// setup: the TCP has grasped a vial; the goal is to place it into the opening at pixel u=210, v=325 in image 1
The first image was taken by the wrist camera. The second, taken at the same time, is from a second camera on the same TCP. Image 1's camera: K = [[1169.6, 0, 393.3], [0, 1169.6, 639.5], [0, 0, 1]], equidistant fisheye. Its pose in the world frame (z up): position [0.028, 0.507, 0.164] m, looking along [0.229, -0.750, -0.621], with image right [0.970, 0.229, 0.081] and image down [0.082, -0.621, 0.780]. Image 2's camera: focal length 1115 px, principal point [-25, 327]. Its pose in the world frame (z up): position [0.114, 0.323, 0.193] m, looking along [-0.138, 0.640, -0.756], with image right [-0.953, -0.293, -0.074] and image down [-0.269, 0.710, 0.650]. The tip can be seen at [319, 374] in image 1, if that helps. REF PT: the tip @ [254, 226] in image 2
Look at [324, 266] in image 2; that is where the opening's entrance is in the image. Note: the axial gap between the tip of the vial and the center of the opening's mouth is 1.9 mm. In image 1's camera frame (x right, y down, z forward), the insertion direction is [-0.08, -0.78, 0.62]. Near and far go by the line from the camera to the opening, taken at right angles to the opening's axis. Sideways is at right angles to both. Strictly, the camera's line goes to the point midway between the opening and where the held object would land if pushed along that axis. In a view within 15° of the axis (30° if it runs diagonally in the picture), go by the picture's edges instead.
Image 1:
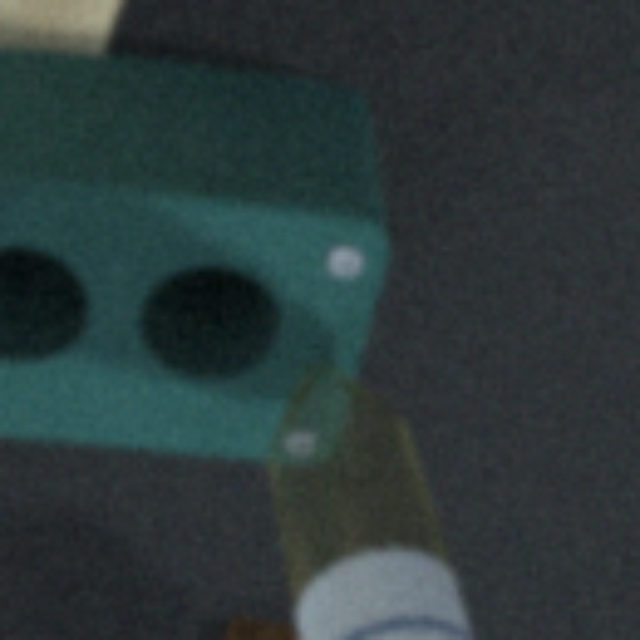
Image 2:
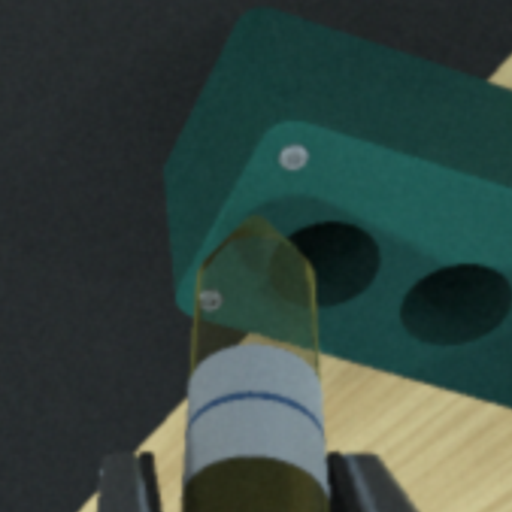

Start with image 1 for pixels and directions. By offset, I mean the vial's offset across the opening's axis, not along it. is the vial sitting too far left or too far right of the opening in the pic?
too far right
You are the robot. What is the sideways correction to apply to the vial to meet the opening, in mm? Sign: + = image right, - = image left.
-14.2 mm
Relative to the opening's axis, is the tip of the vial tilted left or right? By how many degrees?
7° left
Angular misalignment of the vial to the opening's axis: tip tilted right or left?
Left
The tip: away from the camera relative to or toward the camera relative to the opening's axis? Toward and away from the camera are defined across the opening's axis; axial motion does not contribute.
Away
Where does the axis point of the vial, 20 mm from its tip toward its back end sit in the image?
[345, 477]
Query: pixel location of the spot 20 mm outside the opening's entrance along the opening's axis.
[204, 426]
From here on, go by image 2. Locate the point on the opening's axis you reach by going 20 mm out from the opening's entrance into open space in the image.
[345, 345]
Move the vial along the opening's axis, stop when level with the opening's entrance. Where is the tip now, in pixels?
[253, 219]
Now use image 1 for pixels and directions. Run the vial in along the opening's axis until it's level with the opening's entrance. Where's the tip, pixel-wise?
[319, 366]
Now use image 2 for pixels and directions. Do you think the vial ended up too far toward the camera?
Yes
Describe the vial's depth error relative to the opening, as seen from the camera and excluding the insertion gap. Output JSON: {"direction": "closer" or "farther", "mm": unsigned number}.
{"direction": "closer", "mm": 12.8}
